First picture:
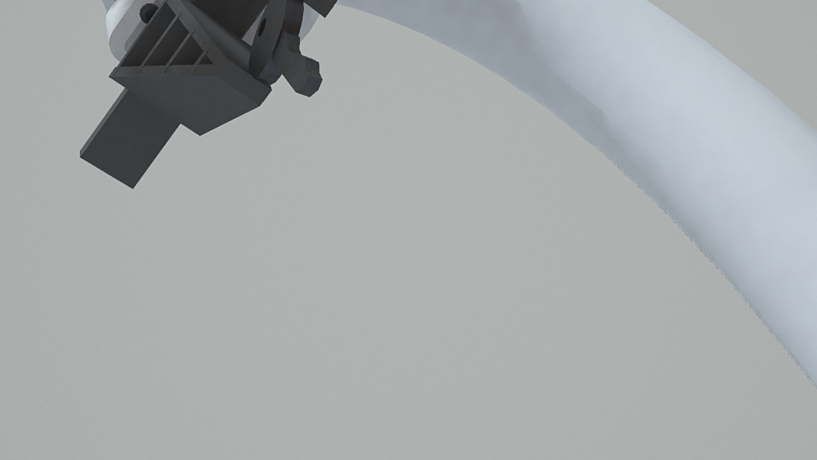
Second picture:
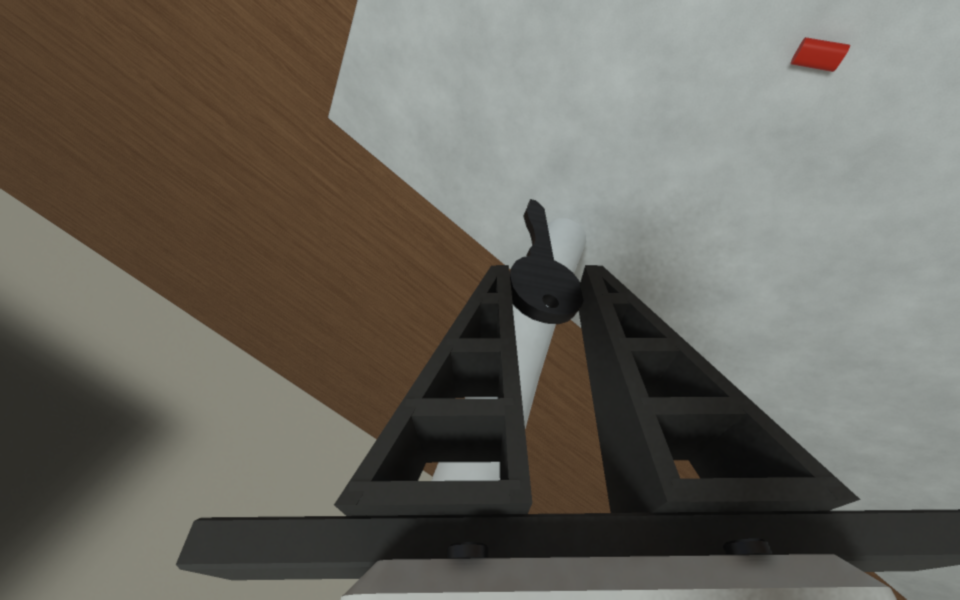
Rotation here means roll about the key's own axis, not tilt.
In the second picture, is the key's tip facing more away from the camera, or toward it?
Away
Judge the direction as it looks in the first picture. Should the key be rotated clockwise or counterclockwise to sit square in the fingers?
Clockwise
